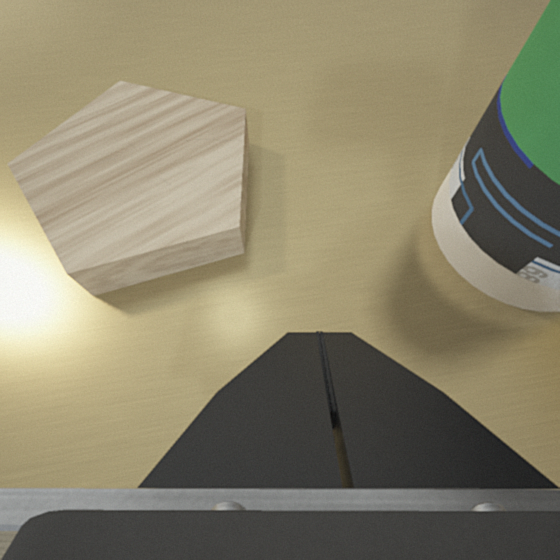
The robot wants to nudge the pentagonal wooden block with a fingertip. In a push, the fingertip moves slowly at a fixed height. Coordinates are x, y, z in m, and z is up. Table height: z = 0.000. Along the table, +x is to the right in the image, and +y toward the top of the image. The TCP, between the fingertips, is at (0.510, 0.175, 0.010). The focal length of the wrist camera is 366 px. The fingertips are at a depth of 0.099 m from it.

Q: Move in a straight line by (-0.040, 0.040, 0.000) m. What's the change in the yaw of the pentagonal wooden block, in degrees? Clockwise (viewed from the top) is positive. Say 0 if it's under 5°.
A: 0

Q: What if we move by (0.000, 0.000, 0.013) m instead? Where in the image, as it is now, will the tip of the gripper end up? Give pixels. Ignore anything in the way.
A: (323, 323)

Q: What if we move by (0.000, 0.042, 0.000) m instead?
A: (312, 211)
